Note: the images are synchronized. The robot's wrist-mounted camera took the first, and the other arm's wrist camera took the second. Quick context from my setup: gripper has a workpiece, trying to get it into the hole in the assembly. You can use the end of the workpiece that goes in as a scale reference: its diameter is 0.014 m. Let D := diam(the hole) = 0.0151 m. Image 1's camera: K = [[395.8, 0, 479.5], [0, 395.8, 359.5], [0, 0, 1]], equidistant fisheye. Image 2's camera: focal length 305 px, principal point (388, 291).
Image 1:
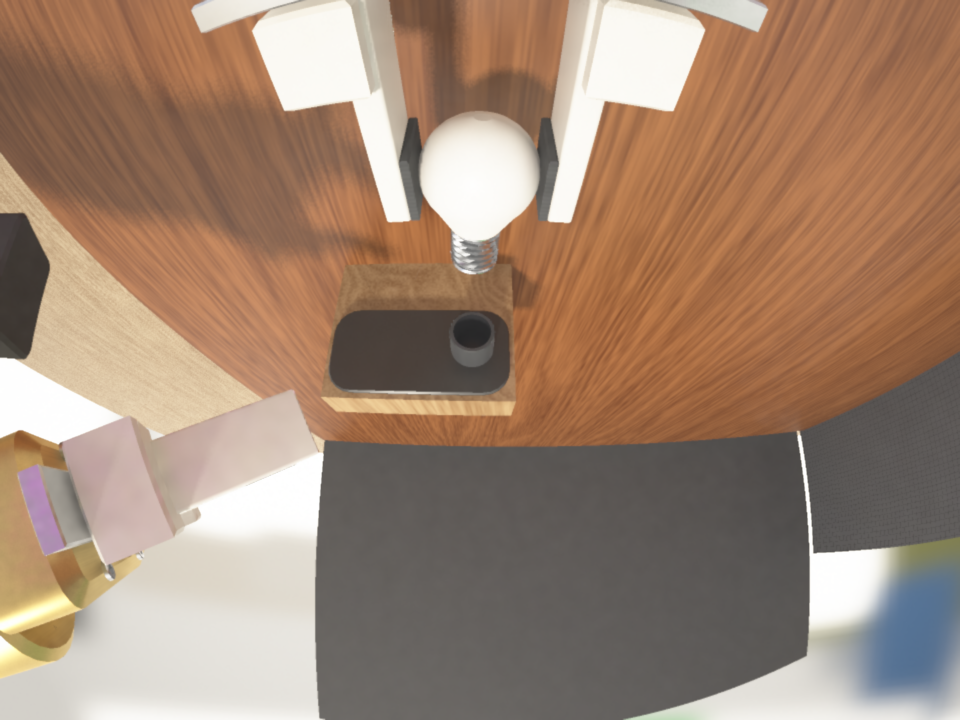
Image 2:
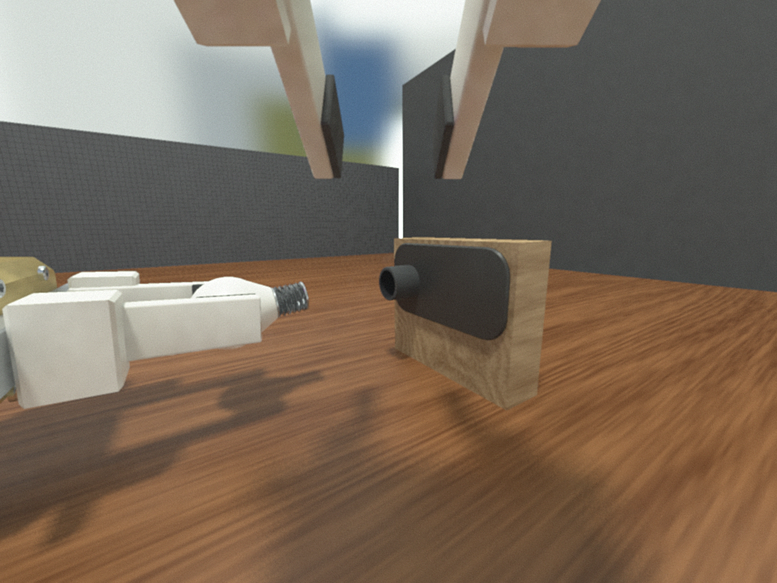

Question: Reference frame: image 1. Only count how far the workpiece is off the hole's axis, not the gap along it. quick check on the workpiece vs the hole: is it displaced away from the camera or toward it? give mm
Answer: away from the camera, 0.8 mm
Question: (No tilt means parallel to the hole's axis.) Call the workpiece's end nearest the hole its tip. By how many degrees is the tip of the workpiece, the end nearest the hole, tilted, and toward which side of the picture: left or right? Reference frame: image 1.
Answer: 2.1° to the left
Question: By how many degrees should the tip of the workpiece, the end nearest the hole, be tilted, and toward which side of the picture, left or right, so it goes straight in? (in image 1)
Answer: 2.1° to the right
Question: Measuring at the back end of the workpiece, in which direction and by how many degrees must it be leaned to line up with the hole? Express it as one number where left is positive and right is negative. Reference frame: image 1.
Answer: +2.1°
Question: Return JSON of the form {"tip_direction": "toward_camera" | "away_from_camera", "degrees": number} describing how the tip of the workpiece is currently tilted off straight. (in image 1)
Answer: {"tip_direction": "toward_camera", "degrees": 6.1}
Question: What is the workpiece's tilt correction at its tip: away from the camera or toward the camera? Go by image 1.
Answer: The tip needs 6.1° away from the camera.
